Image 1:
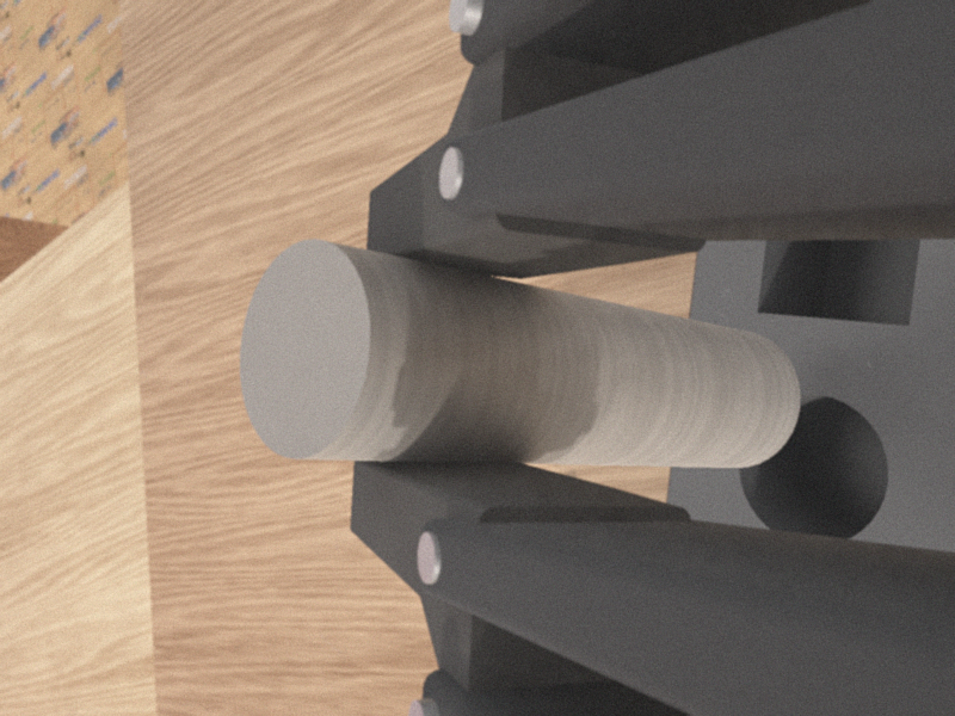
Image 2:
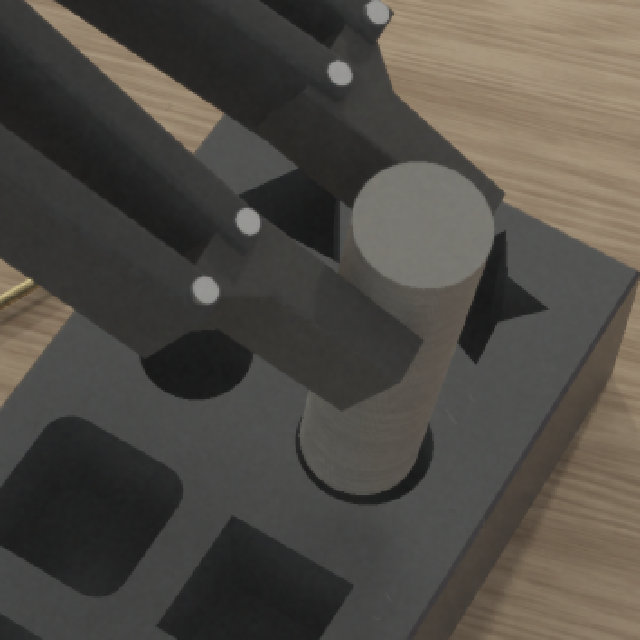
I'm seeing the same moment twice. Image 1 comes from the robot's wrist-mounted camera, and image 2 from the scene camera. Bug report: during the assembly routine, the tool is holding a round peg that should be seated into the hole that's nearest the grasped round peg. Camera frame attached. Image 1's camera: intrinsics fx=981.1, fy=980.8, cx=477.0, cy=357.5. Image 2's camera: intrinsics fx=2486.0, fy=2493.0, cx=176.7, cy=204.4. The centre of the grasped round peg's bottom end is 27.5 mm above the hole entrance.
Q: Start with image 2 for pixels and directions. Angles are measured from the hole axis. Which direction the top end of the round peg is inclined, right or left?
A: It is inclined to the right.
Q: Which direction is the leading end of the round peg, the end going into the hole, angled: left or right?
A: left
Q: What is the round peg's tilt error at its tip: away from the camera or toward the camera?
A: The tip is off by 4° away from the camera.
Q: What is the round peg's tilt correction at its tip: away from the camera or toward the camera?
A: The tip needs 4° toward the camera.
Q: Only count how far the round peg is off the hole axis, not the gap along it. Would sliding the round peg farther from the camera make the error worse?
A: No
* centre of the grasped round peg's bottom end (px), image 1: x=735, y=399
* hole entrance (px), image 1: x=810, y=469
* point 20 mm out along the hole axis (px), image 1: x=767, y=474
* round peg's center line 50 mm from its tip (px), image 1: x=552, y=377
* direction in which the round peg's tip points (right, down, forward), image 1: [0.70, 0.09, 0.71]
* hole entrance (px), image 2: x=364, y=442
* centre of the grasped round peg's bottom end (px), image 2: x=359, y=438
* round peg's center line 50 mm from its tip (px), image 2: x=390, y=332
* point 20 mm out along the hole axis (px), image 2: x=370, y=397
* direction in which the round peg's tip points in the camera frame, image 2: [-0.05, 0.47, 0.88]
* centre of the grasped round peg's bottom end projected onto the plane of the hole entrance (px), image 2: x=351, y=499
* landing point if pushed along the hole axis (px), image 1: x=796, y=400
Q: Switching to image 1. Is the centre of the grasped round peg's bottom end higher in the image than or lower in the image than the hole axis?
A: higher
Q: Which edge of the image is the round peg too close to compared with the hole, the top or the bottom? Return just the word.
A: top
